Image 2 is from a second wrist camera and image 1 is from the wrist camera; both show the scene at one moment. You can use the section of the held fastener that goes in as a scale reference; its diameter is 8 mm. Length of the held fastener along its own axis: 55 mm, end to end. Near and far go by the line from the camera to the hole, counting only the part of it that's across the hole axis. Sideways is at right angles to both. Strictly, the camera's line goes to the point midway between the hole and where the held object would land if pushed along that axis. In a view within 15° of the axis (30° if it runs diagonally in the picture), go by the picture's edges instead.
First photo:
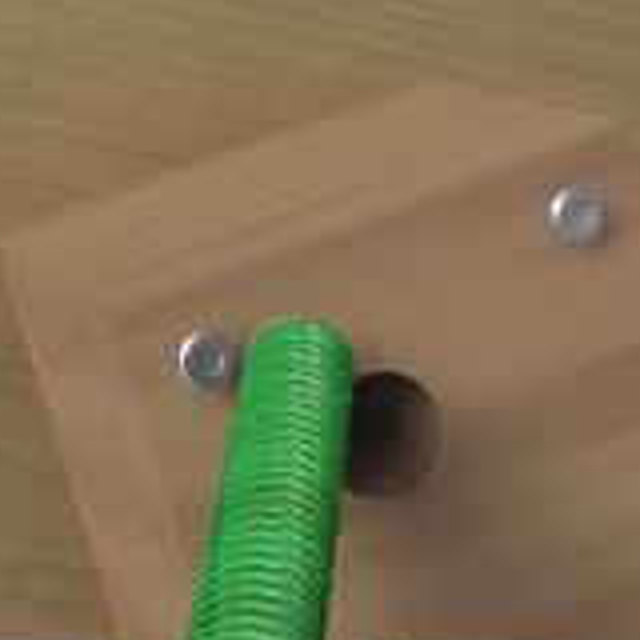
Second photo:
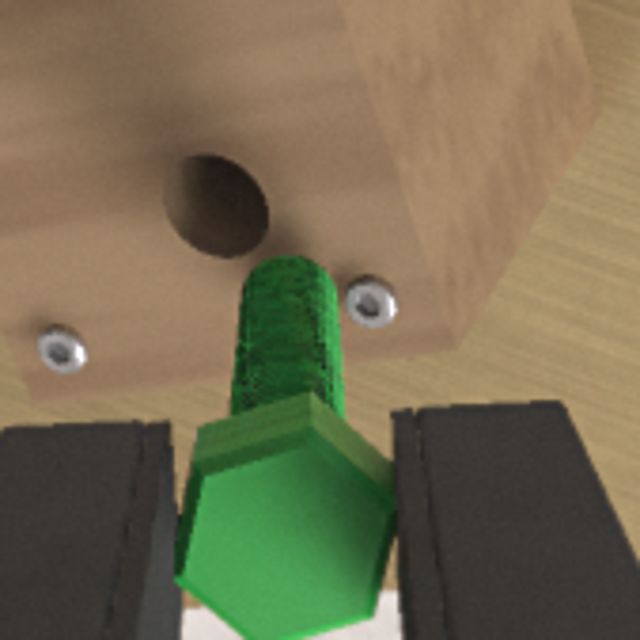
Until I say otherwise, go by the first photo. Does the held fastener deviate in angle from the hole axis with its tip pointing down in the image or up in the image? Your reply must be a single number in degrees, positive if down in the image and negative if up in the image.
-24
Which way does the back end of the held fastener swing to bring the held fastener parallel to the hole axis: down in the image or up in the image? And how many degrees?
Up, 24°
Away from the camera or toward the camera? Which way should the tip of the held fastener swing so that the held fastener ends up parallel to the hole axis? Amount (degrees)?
Toward, 10°
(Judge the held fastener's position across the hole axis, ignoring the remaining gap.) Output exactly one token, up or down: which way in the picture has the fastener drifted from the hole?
up
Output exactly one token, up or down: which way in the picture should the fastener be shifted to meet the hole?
down
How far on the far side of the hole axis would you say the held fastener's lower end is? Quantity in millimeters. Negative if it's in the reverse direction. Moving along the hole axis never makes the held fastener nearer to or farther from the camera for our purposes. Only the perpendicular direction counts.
-9.0
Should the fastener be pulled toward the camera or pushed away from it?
pushed
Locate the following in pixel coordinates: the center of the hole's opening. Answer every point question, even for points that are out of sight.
(381, 434)
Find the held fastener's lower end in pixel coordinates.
(299, 365)
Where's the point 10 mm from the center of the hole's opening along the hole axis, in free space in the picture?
(428, 463)
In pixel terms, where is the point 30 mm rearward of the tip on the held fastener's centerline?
(263, 588)
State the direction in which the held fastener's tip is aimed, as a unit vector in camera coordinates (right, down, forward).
[0.02, -0.24, 0.97]
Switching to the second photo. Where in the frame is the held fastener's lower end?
(289, 301)
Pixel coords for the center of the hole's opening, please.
(215, 206)
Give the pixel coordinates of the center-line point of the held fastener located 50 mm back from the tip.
(285, 517)
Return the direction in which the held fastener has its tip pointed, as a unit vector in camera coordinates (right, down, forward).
[0.03, -0.37, 0.93]
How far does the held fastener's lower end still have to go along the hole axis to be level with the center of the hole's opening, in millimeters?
2.9 mm
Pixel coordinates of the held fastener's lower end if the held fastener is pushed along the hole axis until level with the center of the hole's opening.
(301, 283)
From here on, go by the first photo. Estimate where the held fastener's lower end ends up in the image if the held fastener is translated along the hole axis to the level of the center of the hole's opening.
(287, 358)
